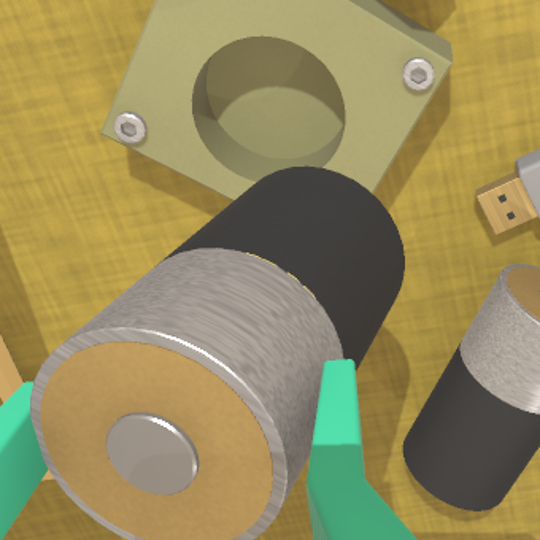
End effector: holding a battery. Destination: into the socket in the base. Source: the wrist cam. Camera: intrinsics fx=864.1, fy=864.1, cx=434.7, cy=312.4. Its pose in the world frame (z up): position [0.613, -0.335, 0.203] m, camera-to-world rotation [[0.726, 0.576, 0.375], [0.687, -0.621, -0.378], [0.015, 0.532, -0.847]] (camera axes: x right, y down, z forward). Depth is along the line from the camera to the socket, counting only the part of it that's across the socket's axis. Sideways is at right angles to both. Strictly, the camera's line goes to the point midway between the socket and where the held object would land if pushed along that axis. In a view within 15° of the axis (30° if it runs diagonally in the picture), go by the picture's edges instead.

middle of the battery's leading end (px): [316, 253]
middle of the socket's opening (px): [269, 113]
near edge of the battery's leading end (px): [344, 174]
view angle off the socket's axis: 21°
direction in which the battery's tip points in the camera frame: [0.20, -0.45, 0.87]
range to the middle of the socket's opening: 20.0 cm
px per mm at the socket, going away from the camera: 4.3
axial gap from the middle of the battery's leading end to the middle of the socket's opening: 47.3 mm
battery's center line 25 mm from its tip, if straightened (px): [300, 329]
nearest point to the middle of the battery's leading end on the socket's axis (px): [229, 204]
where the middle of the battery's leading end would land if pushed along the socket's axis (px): [337, 155]
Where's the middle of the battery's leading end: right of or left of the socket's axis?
right
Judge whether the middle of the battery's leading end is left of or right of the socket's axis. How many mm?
17.1 mm right
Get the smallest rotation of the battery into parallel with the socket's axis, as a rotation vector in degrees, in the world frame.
[-5, 12, 0]
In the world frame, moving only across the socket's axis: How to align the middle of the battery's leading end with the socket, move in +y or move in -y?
-y
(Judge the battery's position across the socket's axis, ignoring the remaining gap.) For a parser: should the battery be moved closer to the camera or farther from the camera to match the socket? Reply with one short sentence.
It should be moved closer to the camera.
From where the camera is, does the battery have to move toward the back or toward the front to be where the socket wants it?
front
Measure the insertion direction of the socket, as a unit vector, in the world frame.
[0.00, 0.00, -1.00]
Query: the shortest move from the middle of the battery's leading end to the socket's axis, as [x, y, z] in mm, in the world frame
[-17.4, -2.9, 0.0]
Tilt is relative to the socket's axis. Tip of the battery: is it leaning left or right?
Right.
